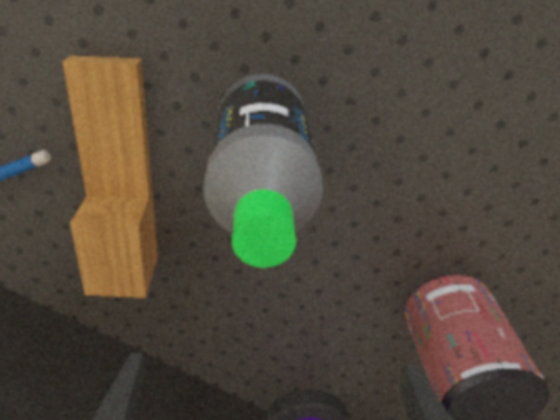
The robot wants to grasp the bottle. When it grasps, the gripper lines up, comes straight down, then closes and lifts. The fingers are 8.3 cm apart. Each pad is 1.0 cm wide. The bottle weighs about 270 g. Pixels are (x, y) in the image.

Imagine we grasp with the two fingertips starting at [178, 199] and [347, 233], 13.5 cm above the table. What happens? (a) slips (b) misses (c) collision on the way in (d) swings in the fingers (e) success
e
